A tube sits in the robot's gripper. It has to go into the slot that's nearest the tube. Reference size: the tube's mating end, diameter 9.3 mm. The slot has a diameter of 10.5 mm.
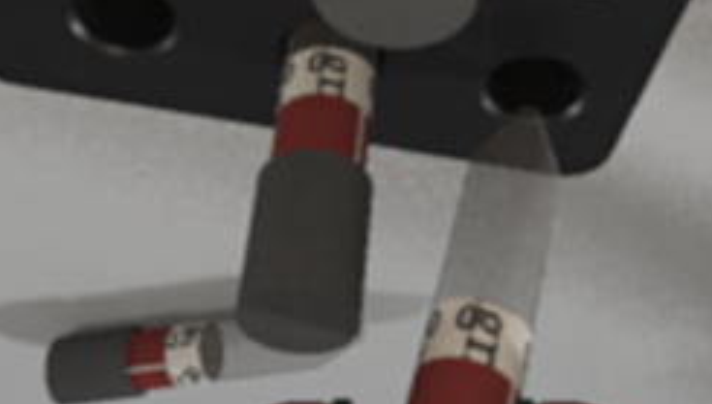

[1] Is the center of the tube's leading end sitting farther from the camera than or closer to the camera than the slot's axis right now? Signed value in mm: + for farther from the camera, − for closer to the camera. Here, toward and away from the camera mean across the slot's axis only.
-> -0.7
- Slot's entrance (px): [533, 91]
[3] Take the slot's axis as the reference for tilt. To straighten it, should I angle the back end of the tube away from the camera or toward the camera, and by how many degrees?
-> Away from the camera, 6 degrees
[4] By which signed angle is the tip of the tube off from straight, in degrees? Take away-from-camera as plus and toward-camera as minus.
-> +6°
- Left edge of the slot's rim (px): [484, 92]
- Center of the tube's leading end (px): [528, 114]
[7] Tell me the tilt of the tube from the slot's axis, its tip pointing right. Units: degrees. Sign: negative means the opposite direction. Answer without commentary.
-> 10
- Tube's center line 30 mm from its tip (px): [471, 366]
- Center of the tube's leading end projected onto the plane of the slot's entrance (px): [528, 87]
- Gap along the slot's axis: 3.5 mm
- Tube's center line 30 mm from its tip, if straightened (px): [532, 390]
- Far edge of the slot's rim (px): [534, 122]
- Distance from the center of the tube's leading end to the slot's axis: 0.9 mm
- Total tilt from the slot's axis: 11°
